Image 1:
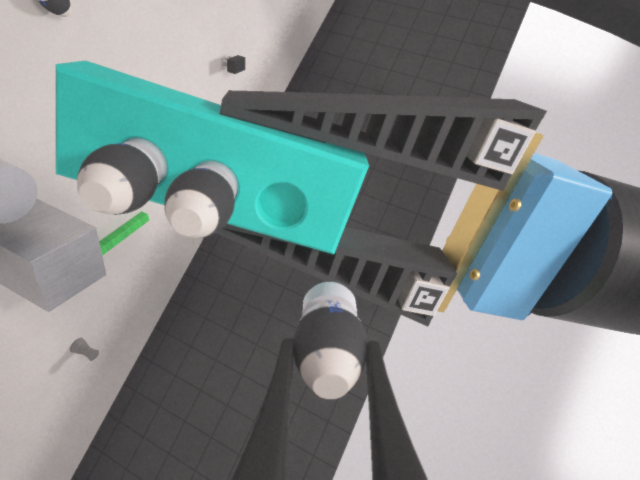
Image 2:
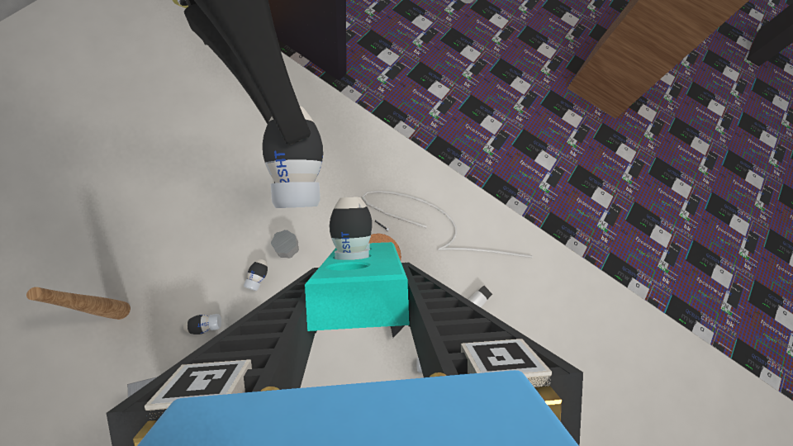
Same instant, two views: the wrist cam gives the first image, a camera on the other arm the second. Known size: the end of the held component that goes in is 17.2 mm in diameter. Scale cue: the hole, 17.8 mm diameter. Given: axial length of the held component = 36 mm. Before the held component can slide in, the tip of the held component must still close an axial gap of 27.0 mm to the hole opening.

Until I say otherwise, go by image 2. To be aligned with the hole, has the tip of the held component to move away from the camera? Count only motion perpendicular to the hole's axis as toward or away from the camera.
yes

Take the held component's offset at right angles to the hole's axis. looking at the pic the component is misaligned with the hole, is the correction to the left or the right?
to the right

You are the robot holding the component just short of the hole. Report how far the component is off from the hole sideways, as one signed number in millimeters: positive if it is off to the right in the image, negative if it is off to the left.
-19 mm

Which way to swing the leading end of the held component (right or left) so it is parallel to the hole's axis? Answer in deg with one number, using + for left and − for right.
0

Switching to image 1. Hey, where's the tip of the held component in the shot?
(329, 300)

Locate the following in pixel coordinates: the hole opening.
(281, 206)

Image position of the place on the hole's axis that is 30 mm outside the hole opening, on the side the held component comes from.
(271, 246)

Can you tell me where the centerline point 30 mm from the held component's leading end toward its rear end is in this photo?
(330, 369)

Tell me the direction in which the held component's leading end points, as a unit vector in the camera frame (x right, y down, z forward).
[0.01, -0.47, 0.88]

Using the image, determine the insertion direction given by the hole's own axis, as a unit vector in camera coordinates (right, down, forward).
[0.01, -0.47, 0.88]

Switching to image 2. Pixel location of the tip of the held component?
(296, 207)

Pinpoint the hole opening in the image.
(348, 265)

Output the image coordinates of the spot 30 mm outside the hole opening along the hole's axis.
(344, 197)

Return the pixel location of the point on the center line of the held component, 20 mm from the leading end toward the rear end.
(293, 152)

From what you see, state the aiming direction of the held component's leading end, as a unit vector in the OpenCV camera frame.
[0.04, 1.00, 0.07]

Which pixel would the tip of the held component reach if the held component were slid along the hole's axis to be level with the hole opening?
(301, 279)

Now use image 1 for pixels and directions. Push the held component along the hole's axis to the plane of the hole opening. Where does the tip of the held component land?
(328, 258)

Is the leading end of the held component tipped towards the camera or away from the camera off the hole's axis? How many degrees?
0°
